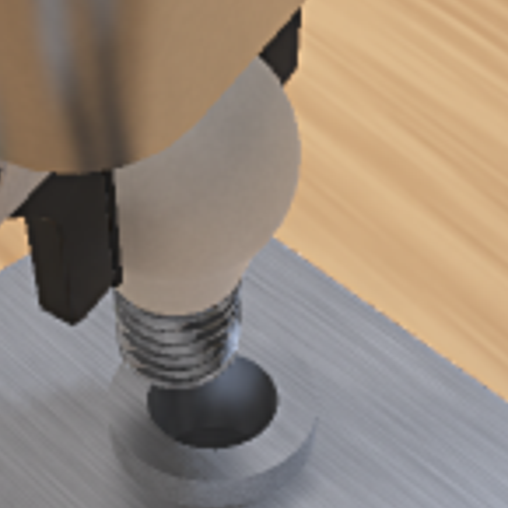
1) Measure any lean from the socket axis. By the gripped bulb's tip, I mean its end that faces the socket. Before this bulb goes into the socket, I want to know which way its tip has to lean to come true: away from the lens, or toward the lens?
Toward the lens

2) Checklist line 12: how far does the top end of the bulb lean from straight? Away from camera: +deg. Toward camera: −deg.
-8°

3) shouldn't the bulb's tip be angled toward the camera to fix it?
yes

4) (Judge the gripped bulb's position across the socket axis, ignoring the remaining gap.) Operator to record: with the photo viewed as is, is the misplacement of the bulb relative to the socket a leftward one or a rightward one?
Leftward

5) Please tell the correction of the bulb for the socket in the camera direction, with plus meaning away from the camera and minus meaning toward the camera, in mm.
-2.4 mm
